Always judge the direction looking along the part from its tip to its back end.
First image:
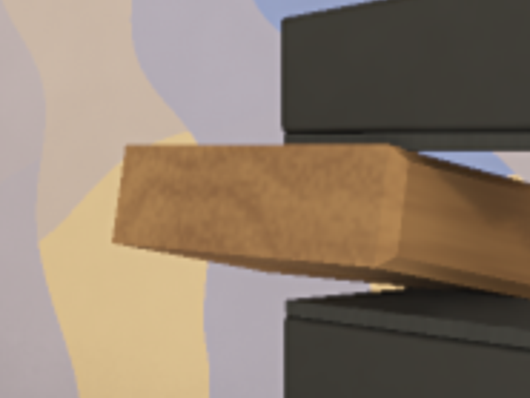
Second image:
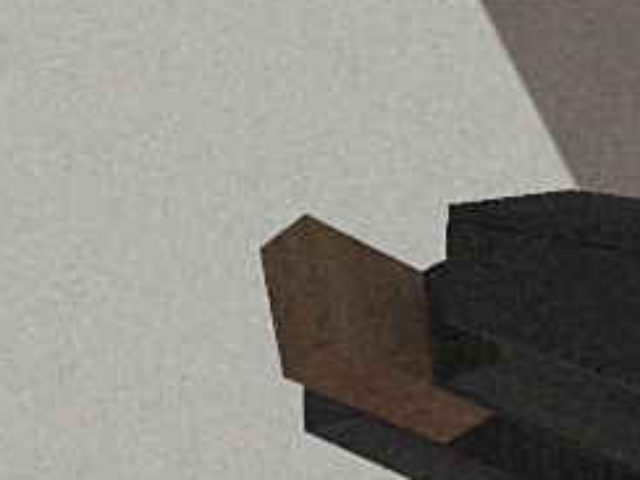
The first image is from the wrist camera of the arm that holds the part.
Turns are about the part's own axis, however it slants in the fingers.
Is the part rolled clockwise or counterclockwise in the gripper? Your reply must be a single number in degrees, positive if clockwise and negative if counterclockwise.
-11
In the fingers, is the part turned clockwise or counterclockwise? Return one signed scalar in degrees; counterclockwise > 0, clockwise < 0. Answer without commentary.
11
